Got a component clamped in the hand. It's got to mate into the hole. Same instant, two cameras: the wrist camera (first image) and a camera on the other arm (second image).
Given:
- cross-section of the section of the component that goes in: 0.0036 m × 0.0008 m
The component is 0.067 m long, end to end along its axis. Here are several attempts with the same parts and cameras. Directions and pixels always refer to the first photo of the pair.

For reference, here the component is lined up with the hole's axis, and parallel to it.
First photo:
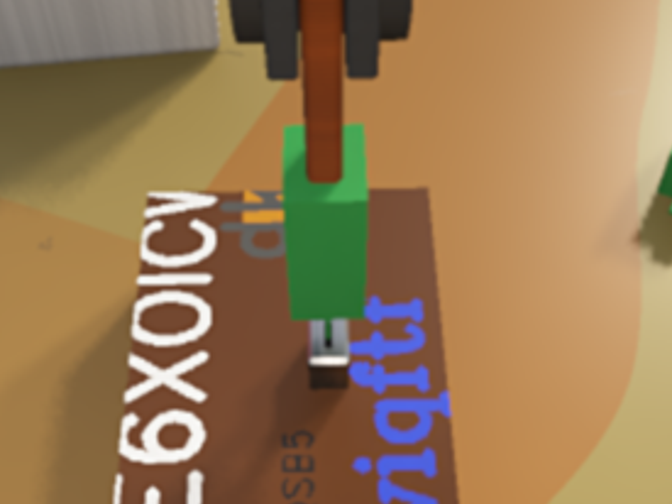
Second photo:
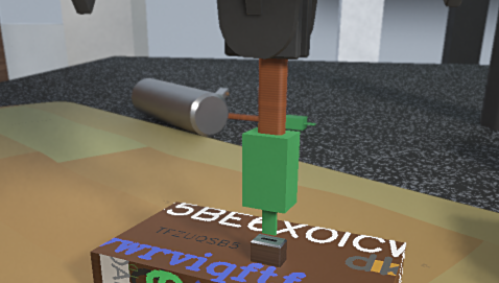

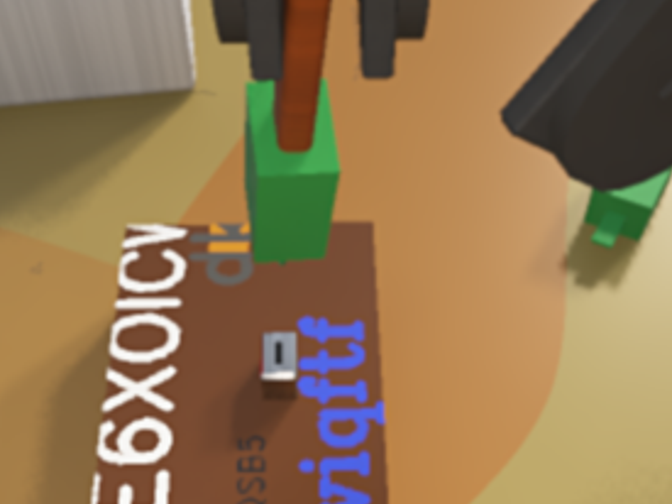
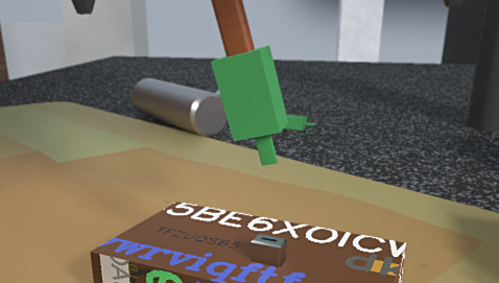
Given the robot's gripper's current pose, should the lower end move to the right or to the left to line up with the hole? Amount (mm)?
left, 1.4 mm
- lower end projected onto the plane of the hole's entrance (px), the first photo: (288, 351)

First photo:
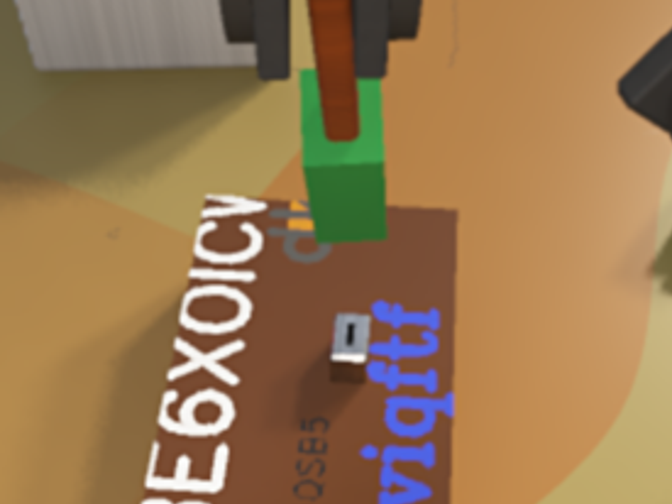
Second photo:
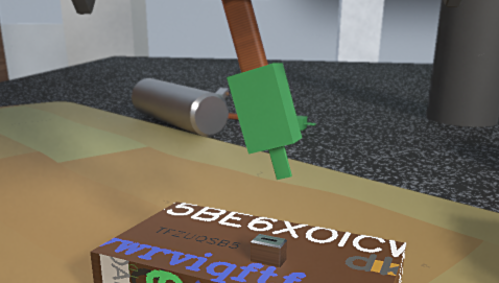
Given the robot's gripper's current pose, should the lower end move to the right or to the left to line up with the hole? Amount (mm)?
left, 0.2 mm
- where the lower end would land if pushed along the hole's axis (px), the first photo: (352, 315)

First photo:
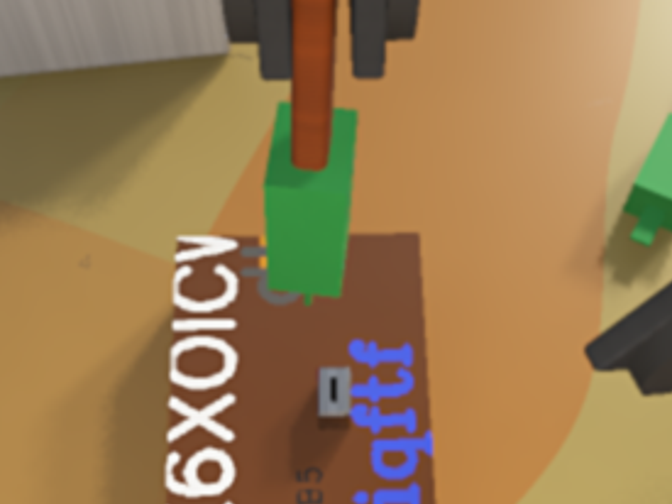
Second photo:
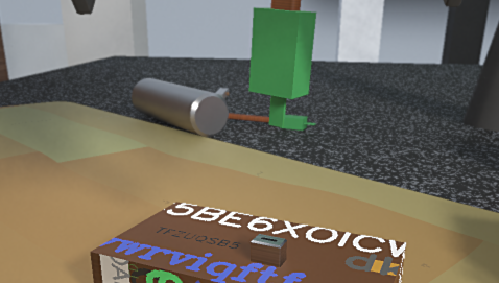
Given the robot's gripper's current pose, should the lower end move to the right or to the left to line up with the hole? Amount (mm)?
right, 2.8 mm
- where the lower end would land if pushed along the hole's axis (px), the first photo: (314, 390)
